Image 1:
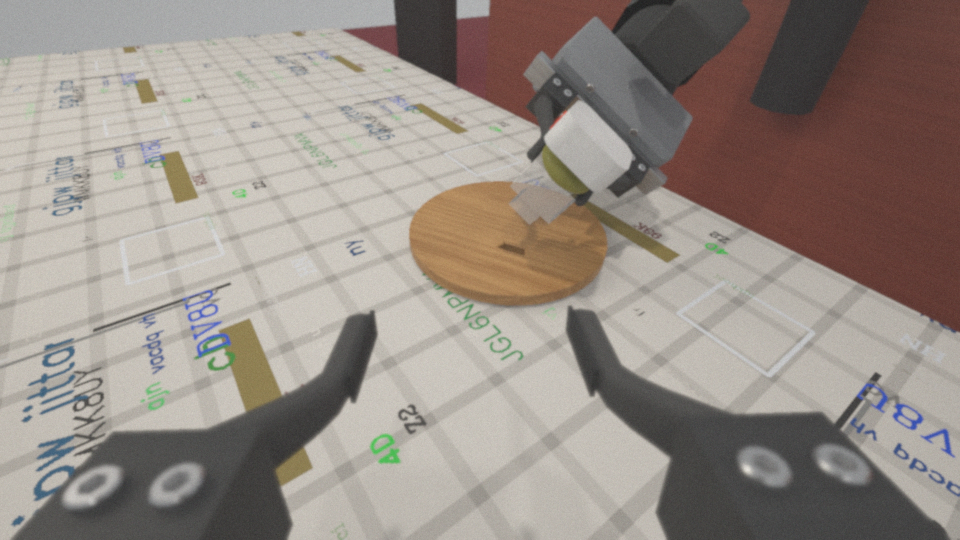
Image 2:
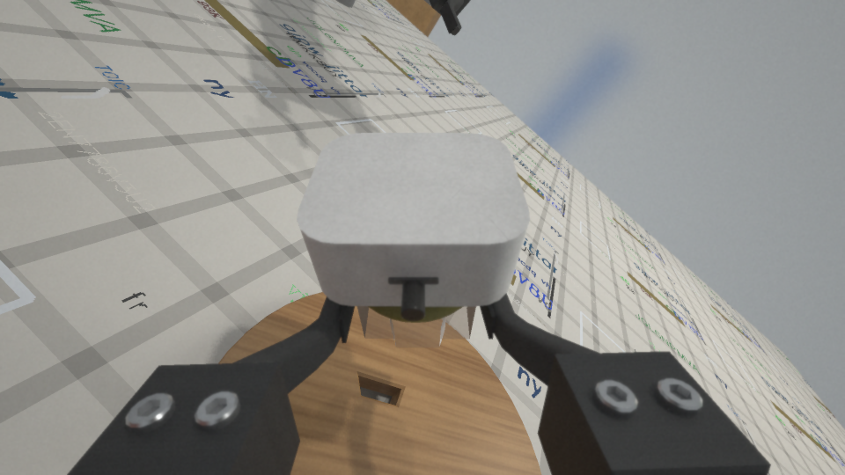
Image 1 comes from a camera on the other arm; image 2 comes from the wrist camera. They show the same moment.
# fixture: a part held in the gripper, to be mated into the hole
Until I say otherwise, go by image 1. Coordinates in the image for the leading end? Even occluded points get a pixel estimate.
(520, 212)
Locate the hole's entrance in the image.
(513, 247)
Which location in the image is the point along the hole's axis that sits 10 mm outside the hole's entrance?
(514, 234)
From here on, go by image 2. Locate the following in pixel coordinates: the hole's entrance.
(380, 390)
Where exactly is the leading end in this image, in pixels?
(417, 339)
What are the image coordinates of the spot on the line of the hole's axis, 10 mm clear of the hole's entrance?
(396, 377)
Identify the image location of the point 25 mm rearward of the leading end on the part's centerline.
(416, 290)
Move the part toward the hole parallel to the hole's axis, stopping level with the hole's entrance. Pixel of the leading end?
(373, 378)
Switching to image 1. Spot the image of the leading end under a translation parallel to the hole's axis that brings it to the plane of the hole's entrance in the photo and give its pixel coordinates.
(516, 252)
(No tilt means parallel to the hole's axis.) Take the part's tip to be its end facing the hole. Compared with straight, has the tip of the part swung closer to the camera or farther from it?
farther
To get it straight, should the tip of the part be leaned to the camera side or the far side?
Lean it 5° to the camera side.
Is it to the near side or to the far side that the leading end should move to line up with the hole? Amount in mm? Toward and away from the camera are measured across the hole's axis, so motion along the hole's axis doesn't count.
4.1 mm to the far side
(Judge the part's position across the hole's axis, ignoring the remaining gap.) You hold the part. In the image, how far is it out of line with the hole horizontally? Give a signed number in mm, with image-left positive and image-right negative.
-2.1 mm
